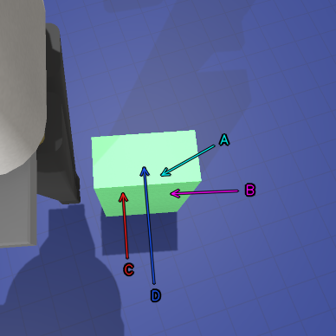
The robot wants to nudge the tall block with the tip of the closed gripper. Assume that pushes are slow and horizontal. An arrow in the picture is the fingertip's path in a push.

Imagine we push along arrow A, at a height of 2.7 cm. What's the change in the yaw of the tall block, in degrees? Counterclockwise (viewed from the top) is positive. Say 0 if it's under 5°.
0
